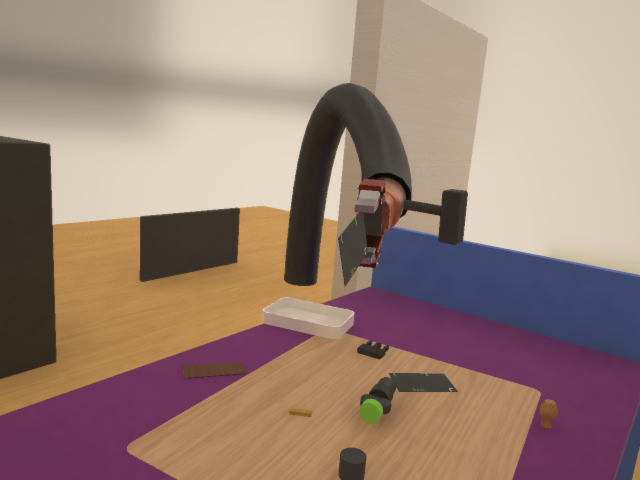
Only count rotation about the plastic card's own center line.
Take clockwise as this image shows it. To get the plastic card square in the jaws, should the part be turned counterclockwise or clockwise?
clockwise
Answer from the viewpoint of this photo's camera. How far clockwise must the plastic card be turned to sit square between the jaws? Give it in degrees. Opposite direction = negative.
8
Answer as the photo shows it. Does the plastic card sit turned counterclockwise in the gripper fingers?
yes
